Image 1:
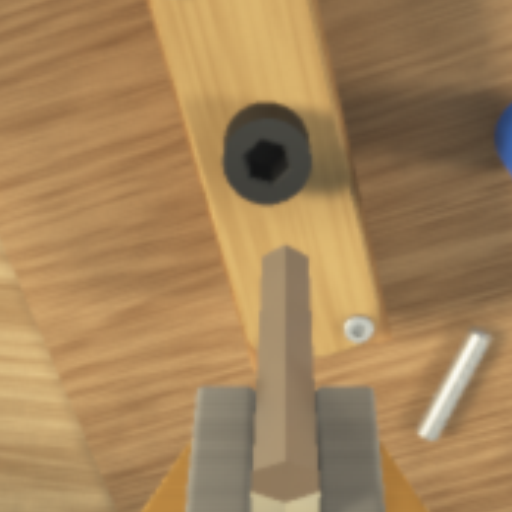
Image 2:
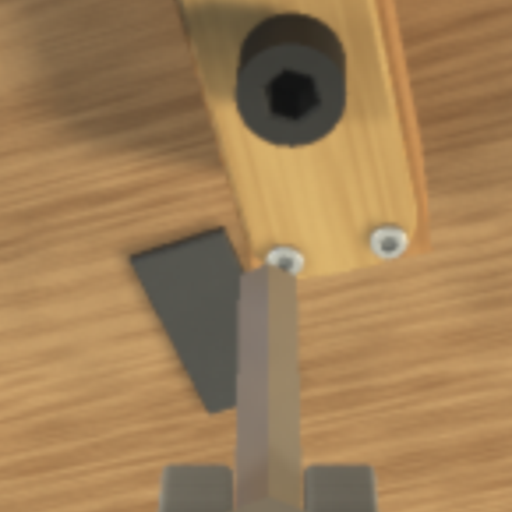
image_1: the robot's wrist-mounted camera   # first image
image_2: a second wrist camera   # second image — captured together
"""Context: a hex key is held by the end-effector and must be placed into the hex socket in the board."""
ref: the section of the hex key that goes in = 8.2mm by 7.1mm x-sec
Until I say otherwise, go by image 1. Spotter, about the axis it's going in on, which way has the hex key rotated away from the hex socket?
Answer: Clockwise

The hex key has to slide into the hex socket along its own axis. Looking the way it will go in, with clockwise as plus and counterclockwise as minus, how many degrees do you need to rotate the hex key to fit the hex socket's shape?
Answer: -14°

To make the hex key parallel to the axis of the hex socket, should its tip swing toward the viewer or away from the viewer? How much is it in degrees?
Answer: 1° toward

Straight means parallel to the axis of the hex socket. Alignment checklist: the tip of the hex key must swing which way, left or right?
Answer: left

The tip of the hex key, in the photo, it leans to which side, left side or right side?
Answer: right

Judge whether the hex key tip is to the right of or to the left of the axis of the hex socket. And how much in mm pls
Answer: 2 mm right

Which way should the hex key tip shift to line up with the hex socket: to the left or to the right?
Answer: left

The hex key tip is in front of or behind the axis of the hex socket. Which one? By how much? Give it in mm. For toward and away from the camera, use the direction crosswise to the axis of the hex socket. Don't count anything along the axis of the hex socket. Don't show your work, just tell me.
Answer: 0 mm

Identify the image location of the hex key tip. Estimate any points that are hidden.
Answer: x=285, y=267

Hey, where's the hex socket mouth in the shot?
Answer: x=267, y=162

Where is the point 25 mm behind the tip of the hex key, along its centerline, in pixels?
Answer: x=285, y=338

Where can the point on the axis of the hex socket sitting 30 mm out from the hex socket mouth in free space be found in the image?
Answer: x=270, y=221

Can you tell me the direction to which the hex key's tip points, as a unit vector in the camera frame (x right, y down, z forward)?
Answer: [0.00, -0.49, 0.87]

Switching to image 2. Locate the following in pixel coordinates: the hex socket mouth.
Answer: x=290, y=97

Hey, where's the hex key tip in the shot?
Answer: x=268, y=287

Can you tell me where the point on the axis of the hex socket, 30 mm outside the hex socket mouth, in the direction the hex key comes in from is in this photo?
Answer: x=287, y=200

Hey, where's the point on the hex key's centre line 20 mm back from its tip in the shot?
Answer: x=268, y=387

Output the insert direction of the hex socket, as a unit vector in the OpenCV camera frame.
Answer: [0.03, -0.67, 0.74]

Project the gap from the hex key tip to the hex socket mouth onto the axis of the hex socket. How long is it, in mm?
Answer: 50 mm

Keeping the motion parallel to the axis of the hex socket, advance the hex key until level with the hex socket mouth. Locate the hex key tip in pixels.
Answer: x=277, y=99

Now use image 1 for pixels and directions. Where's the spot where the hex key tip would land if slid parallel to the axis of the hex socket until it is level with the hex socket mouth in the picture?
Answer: x=277, y=160
